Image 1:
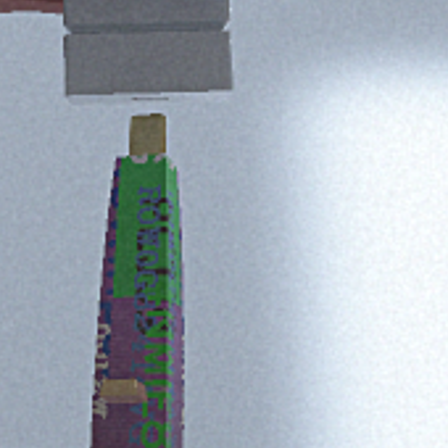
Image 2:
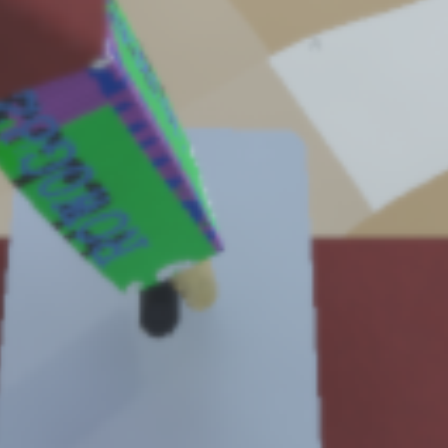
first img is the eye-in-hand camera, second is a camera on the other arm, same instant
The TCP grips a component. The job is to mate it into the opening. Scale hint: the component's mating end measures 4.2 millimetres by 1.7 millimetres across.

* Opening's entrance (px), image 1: (148, 98)
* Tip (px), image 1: (148, 117)
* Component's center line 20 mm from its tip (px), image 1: (142, 299)
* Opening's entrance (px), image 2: (159, 290)
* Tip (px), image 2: (195, 271)
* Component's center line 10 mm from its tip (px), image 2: (126, 173)
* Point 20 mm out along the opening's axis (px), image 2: (160, 48)
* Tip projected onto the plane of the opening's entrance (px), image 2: (195, 291)
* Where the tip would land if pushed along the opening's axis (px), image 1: (147, 99)

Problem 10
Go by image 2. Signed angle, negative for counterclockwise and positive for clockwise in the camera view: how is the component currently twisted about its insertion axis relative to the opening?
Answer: -17°

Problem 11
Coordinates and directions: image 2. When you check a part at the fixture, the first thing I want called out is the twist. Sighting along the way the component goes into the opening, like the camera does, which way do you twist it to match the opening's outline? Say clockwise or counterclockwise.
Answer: clockwise

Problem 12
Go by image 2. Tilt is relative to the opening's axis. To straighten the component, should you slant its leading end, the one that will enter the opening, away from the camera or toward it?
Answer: toward

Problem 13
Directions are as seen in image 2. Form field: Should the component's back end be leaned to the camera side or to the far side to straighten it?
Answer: The back end should be leaned 4° to the far side.

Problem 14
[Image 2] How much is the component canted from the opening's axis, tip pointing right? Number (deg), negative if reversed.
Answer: 19

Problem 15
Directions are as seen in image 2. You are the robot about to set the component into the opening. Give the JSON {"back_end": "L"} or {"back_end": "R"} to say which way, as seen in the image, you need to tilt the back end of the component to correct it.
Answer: {"back_end": "R"}

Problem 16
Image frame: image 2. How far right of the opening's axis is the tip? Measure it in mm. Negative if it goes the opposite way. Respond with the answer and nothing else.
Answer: 2

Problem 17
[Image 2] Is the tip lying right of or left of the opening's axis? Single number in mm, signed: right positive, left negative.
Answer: 2
